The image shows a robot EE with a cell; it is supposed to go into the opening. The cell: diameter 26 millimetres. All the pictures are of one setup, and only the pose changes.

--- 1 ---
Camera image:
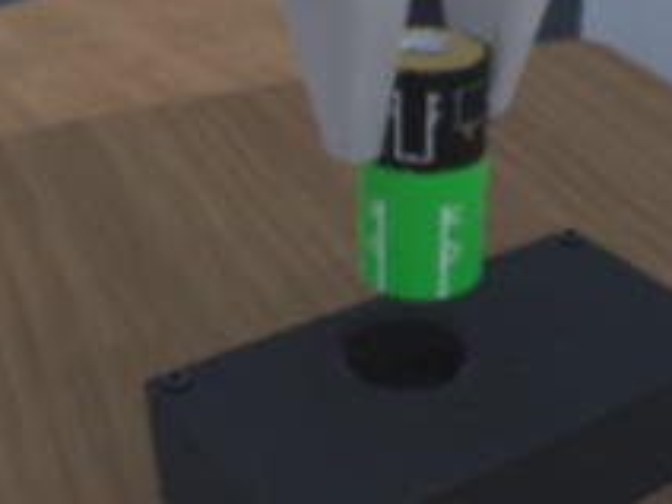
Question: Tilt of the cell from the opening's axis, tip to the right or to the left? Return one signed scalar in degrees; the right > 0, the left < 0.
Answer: 0.0
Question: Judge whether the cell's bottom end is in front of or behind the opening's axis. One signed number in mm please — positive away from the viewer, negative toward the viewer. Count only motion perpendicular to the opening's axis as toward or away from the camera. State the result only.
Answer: 4.8
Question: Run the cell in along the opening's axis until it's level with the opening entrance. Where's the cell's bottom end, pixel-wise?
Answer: [418, 334]
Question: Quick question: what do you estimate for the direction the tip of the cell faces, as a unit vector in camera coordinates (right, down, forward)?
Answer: [0.00, 0.82, 0.57]
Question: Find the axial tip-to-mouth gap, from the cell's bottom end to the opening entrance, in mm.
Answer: 17.0

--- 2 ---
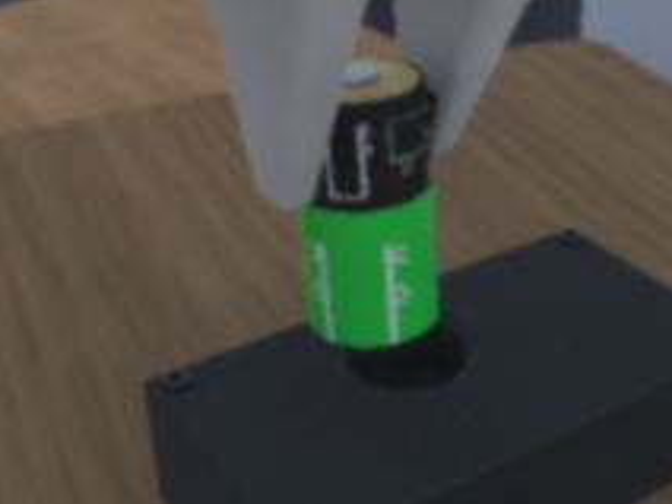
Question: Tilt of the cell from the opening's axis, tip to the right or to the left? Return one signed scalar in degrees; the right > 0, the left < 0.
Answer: 3.8
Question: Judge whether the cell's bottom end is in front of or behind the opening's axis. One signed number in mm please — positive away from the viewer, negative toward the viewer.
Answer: -12.0
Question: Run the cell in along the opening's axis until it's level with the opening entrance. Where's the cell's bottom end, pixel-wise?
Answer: [374, 378]
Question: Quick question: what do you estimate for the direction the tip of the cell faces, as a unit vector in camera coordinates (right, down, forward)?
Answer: [0.07, 0.84, 0.54]
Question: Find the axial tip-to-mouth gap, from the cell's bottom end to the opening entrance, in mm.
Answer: 16.3

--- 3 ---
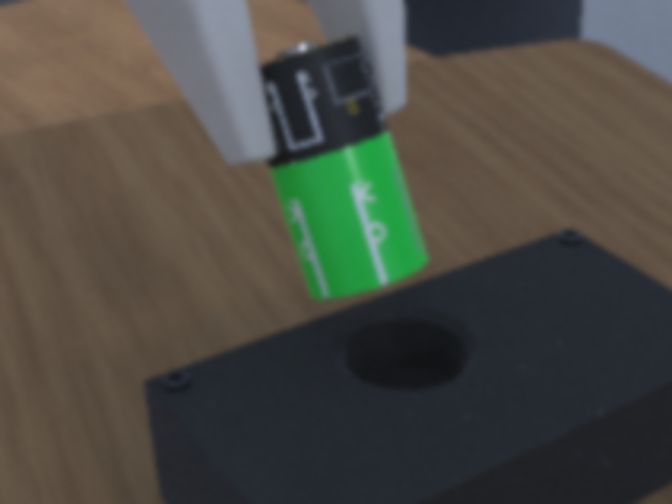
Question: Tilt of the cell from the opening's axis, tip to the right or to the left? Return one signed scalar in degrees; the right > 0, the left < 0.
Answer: 17.5
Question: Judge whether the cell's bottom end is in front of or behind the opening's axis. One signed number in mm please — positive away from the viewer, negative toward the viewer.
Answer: 1.5
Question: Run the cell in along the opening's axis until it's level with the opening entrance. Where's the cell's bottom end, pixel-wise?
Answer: [369, 342]
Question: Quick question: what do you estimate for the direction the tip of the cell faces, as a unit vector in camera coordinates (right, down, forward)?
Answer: [0.30, 0.92, 0.25]
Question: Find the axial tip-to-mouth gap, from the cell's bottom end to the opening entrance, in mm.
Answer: 16.3

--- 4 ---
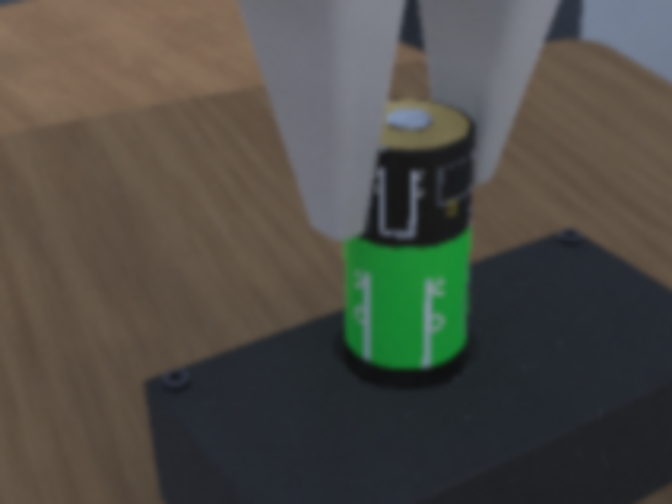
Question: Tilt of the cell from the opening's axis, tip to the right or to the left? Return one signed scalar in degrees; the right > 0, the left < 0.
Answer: 0.0
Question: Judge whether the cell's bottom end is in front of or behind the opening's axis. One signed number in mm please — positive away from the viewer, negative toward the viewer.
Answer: 0.0
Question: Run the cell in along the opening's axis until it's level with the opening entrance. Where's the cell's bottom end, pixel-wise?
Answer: [405, 346]
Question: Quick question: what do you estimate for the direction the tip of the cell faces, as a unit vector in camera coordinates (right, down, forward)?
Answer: [0.00, 0.82, 0.57]
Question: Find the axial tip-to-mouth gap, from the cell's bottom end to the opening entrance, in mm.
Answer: 3.0

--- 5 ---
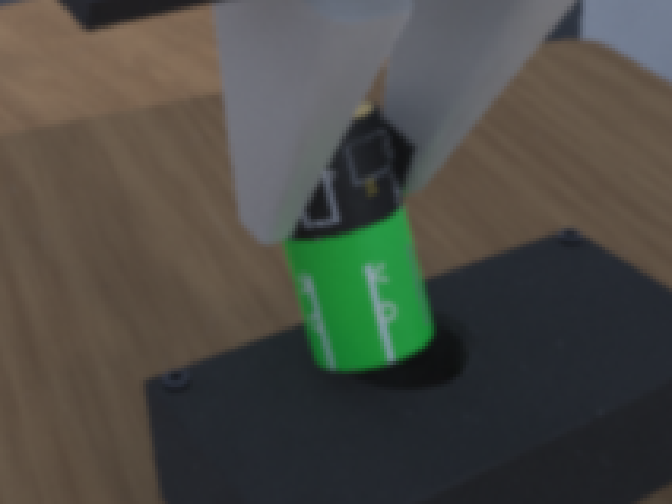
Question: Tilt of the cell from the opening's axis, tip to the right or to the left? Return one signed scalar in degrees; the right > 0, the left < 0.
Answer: 13.6
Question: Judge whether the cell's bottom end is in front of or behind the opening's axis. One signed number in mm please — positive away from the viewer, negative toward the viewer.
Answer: -5.0
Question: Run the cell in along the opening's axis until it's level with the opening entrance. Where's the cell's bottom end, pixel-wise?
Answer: [374, 359]
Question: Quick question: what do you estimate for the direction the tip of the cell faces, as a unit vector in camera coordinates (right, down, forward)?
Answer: [0.23, 0.90, 0.38]
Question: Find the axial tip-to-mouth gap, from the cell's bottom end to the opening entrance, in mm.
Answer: 3.9

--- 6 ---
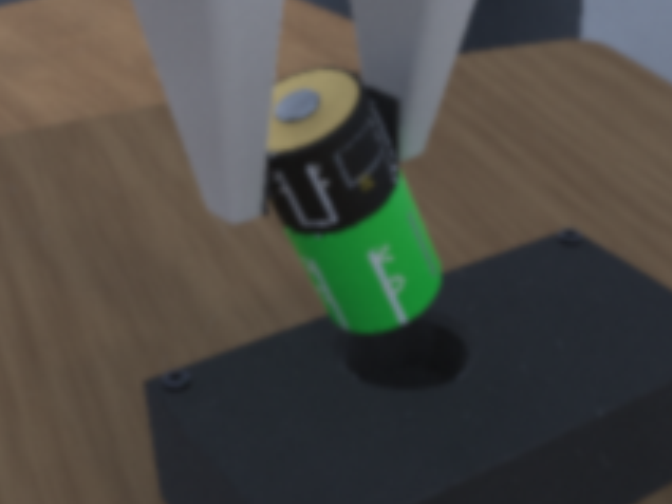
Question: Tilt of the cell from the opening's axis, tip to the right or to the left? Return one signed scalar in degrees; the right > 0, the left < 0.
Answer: 18.5
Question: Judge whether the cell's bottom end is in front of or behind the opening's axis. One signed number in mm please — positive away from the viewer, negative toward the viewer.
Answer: 2.4
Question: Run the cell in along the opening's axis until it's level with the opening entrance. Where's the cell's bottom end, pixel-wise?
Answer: [383, 339]
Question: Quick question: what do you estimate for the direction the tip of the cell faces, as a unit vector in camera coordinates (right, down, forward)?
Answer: [0.32, 0.63, 0.71]
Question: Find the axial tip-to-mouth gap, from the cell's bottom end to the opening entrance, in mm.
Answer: 13.6

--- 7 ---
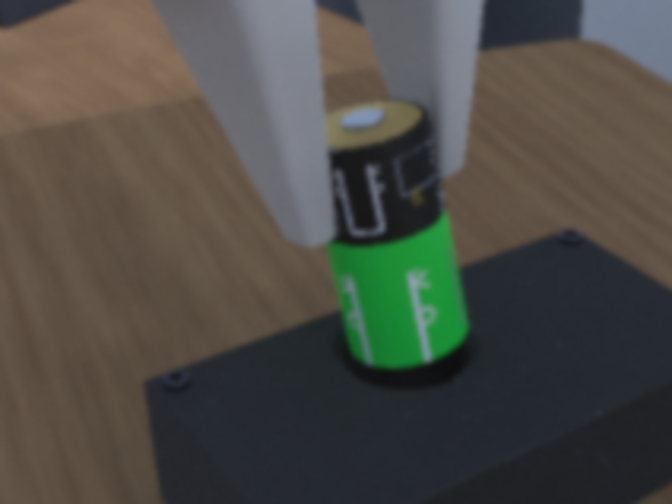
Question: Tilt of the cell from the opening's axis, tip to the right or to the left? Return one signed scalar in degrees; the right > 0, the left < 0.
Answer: 11.3
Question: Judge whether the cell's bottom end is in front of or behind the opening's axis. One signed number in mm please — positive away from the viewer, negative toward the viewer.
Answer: 0.6
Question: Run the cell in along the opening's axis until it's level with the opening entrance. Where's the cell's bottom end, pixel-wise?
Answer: [408, 344]
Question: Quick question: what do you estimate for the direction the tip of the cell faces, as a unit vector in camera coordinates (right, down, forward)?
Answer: [0.19, 0.83, 0.52]
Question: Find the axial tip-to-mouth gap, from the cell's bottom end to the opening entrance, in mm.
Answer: 2.6

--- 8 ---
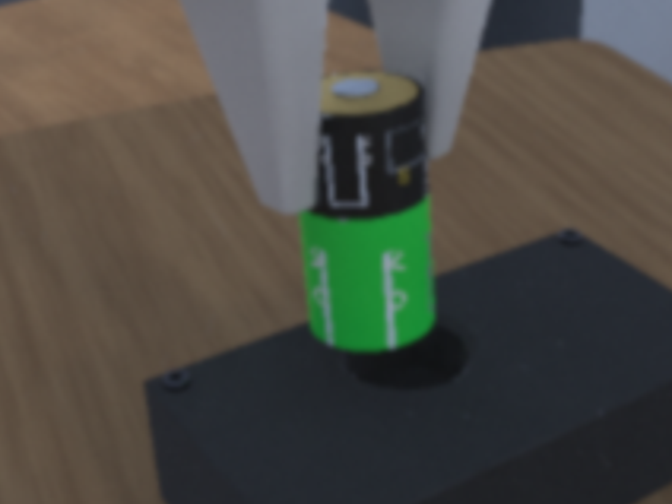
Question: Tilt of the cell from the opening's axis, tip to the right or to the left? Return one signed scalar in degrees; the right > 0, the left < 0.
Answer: 3.5
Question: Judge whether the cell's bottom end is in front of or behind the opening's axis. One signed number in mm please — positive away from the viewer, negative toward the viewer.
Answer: -6.4
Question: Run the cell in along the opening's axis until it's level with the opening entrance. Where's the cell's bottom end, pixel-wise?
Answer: [372, 363]
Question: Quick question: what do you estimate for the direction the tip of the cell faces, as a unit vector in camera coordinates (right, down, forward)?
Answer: [0.06, 0.85, 0.53]
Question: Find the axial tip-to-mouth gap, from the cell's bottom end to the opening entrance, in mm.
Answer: 11.3
